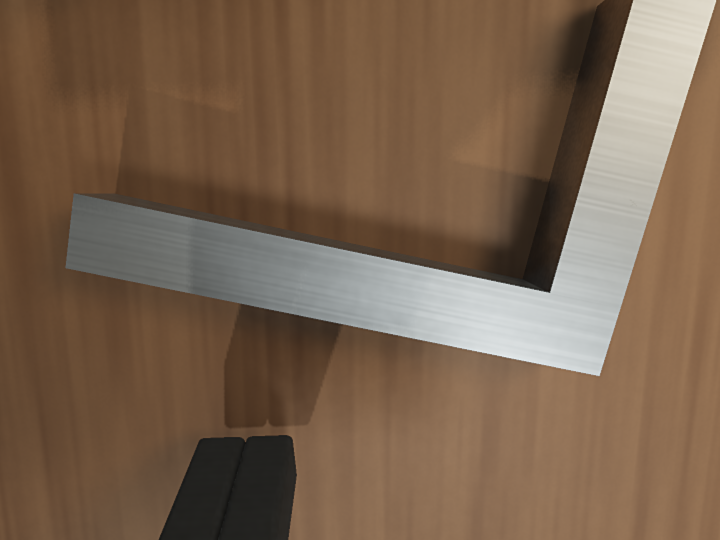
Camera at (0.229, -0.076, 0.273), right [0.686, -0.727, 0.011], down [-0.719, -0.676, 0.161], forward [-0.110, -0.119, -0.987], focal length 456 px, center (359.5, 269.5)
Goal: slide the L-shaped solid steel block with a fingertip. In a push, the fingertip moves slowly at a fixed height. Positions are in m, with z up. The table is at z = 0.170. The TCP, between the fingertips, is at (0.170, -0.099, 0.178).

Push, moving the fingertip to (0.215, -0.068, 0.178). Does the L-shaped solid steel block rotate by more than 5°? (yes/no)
yes

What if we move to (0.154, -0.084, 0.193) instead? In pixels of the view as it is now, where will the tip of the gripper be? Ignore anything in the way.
(119, 512)
